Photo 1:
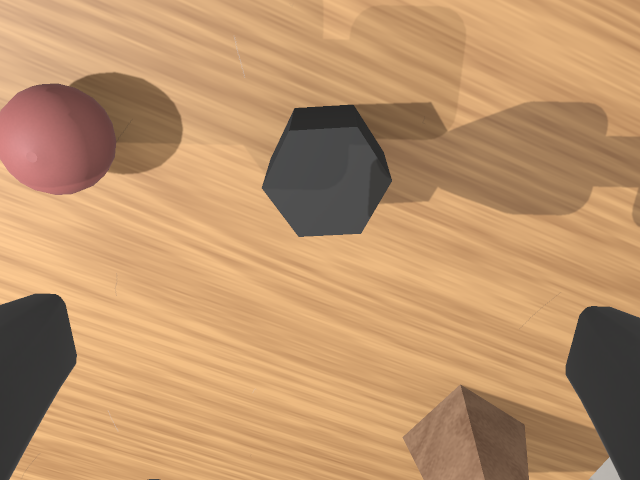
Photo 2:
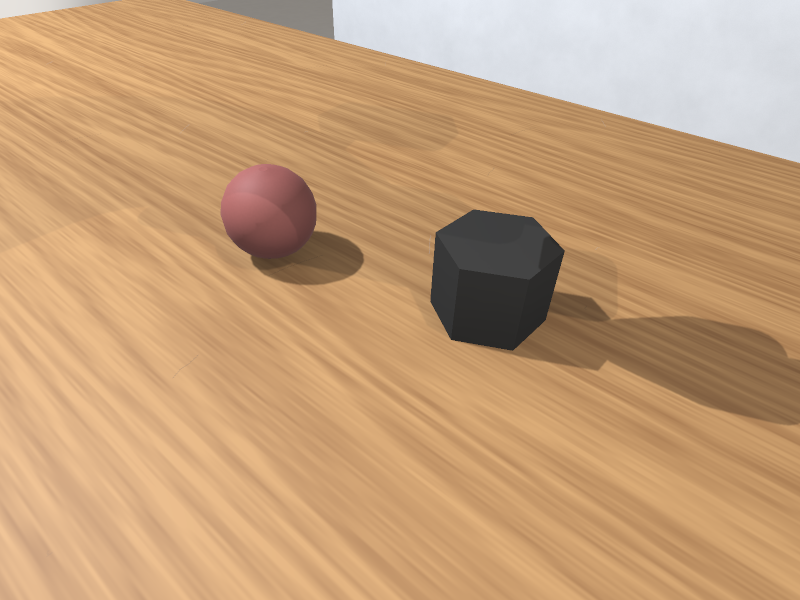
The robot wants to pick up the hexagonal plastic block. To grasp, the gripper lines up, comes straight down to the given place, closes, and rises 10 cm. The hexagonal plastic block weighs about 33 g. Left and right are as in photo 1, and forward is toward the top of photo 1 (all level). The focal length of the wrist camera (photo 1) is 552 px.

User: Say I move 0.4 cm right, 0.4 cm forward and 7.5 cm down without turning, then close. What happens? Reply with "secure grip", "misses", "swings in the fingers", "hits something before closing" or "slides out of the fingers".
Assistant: misses

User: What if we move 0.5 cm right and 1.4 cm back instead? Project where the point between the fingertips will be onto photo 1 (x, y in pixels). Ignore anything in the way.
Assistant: (345, 388)

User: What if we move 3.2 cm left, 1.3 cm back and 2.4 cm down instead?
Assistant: (194, 319)

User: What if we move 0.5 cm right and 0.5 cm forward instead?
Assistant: (345, 315)
